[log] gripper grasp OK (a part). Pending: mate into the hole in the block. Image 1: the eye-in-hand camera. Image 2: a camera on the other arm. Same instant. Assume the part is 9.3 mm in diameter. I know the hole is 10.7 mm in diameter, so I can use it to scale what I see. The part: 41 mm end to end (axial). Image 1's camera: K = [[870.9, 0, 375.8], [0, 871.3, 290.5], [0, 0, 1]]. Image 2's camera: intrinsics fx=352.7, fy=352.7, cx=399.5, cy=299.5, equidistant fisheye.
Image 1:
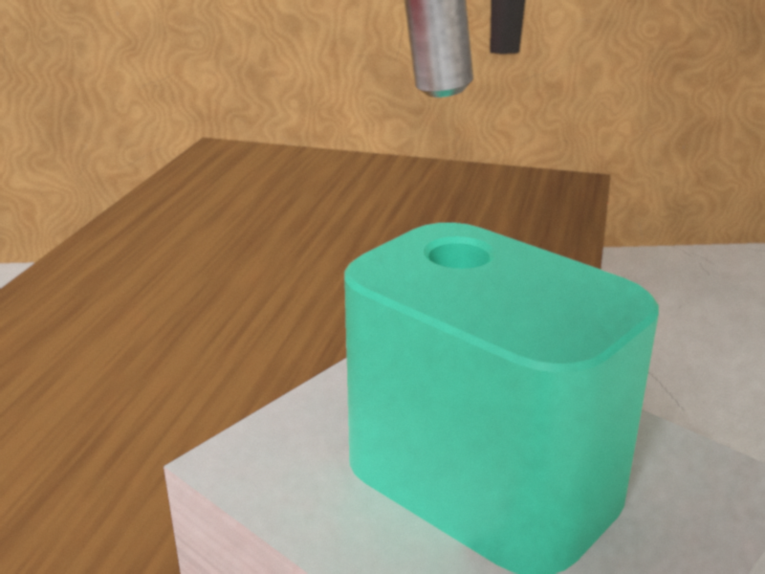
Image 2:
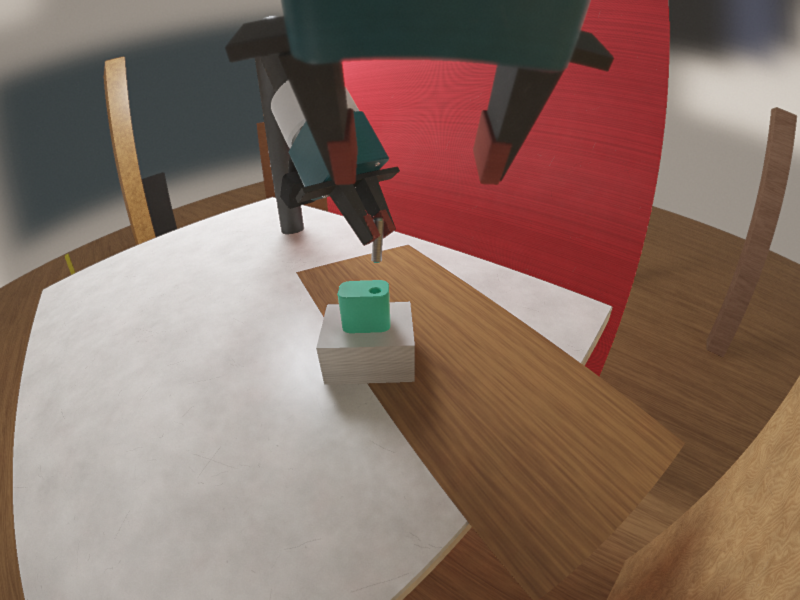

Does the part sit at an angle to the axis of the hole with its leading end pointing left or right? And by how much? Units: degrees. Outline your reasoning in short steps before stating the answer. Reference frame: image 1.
Leading end at x=445, y=91
10 mm back along its center line: x=438, y=27
If it were straight, that would be at x=447, y=26
The difference has a component of 9.5 px left
At about 6.55 px/mm, that's 9.5 / 6.55 = 1.5 mm
Its tail end leans asin(1.5 / 10) = 9° that way, so its leading end points right
So: right, 9°
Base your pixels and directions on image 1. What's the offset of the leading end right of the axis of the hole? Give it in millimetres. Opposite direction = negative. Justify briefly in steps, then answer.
Leading end at x=445, y=91, hole at x=459, y=251
Gap along the axis ≈ 28.3 mm
Pushed straight in, it lands at x=439, y=251
Its miss has a component of 19.6 px left
Scale that way ≈ 5.76 px/mm
Offset = 19.6 / 5.76 = 3.4 mm
So: -3.4
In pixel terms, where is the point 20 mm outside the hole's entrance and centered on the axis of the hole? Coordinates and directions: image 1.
x=464, y=141
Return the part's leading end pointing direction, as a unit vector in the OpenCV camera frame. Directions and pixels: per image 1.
[0.15, 0.86, 0.48]
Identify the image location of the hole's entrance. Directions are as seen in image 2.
x=375, y=290
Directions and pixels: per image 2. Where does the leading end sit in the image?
x=376, y=261
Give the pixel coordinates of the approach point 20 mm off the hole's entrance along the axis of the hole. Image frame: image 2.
x=373, y=271
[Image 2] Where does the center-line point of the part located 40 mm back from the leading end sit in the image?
x=379, y=218
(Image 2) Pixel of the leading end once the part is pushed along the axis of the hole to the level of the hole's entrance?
x=378, y=289
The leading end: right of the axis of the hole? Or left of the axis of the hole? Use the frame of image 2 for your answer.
right
